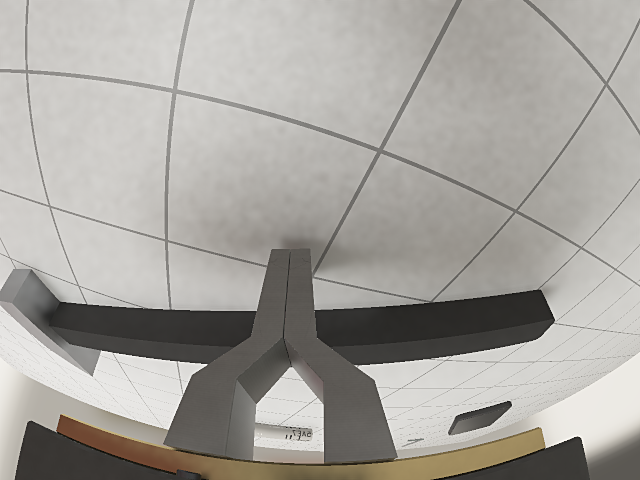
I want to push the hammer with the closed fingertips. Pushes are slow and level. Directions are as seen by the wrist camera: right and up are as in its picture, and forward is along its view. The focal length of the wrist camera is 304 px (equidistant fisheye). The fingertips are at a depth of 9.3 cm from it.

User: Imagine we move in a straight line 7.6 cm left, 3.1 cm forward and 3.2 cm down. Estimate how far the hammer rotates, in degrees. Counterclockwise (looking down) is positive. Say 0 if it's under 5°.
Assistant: -13

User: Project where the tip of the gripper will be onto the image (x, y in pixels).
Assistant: [142, 326]

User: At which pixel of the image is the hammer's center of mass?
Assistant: [71, 326]

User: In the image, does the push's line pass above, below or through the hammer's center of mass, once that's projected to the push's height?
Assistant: Below it

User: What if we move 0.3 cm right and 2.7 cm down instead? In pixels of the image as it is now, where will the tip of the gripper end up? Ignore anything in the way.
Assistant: [303, 353]
